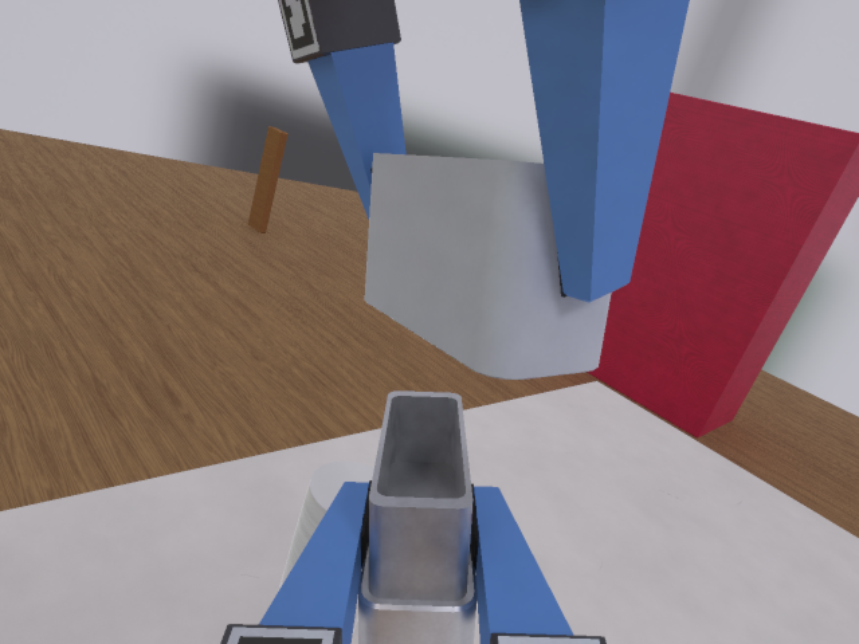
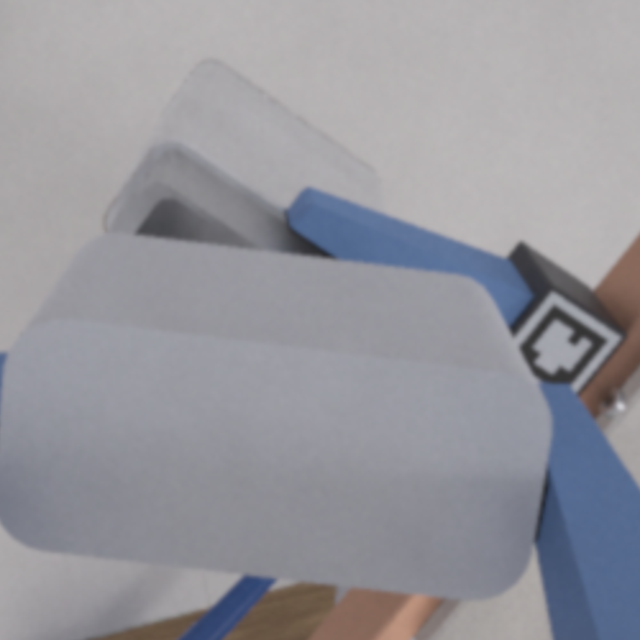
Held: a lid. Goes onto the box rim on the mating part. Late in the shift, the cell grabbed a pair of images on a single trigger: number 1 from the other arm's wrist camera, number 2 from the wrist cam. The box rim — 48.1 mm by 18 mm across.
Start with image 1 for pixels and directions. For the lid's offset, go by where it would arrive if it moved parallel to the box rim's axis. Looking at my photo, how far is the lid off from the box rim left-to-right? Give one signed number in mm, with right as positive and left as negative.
+8 mm
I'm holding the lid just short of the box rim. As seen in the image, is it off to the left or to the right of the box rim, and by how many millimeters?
To the right, 8 mm
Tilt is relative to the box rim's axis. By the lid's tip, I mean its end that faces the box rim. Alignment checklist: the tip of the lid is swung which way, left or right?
left
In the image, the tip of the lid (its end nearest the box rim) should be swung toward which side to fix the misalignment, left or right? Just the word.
right
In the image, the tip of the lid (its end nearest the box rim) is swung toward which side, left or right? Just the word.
left
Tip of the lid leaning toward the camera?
Yes
